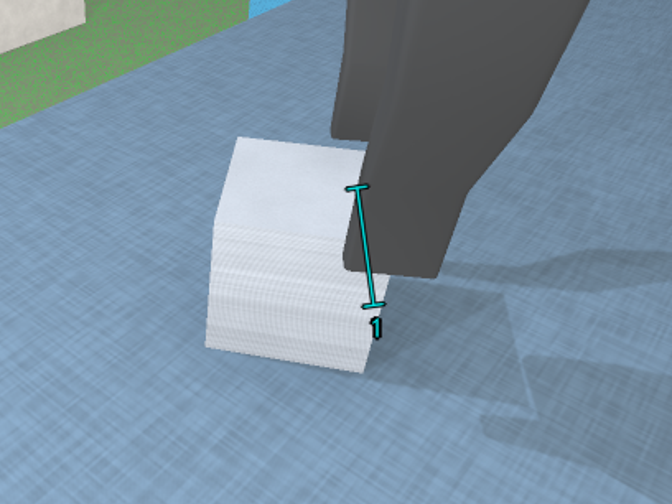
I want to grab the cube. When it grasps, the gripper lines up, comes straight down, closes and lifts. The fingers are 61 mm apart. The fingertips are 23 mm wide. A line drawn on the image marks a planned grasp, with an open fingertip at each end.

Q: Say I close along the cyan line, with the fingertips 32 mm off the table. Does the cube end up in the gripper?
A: Yes.
